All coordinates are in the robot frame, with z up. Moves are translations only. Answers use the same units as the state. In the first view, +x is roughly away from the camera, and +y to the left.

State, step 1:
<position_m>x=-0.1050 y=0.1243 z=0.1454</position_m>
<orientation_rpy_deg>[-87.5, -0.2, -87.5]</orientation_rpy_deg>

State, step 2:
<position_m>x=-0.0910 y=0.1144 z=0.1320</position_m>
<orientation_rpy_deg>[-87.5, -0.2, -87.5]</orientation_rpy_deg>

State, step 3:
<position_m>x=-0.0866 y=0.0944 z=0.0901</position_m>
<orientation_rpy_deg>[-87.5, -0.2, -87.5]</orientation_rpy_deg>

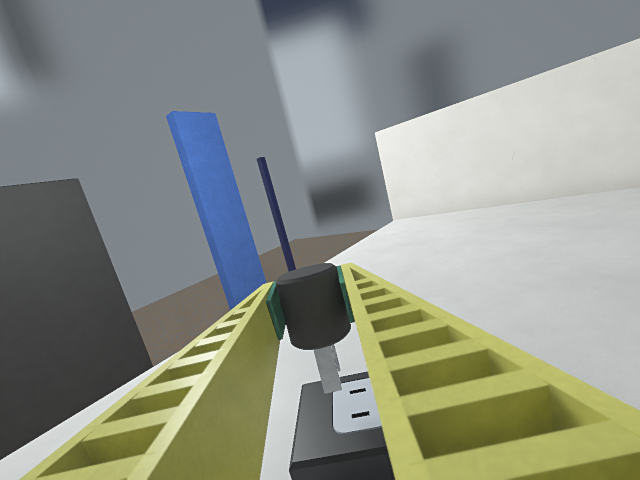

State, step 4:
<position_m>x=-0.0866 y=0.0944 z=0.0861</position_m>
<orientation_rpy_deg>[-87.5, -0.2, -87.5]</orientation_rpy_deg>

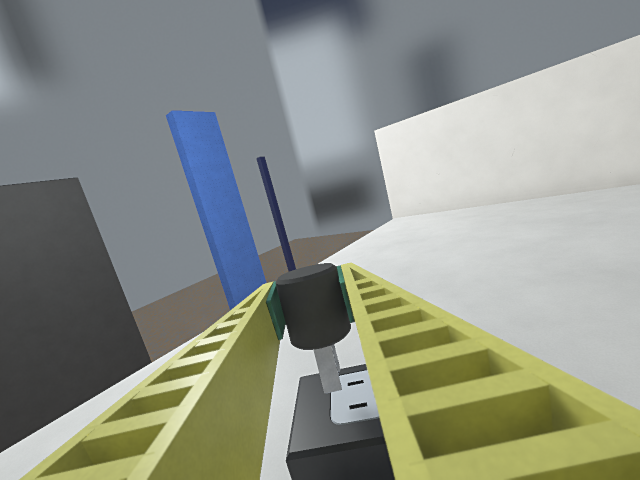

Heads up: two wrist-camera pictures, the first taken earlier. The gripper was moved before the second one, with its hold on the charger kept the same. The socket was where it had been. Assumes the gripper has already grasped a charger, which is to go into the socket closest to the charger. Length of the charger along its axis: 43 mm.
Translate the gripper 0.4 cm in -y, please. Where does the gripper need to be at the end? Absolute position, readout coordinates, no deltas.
x=-0.0866 y=0.0904 z=0.0861

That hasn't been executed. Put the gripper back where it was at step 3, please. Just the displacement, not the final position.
x=0.0000 y=0.0000 z=0.0040
